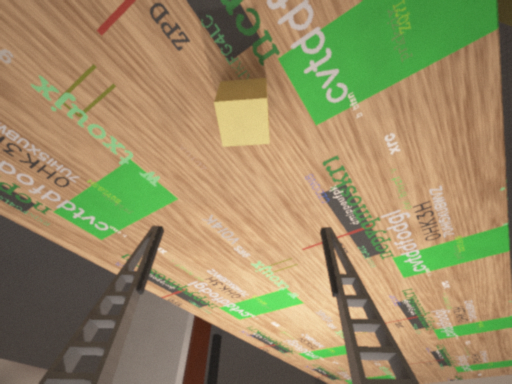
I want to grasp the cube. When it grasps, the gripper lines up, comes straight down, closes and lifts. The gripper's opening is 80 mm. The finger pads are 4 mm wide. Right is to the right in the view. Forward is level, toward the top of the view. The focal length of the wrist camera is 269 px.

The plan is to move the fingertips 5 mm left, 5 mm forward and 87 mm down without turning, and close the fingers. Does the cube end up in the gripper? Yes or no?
No
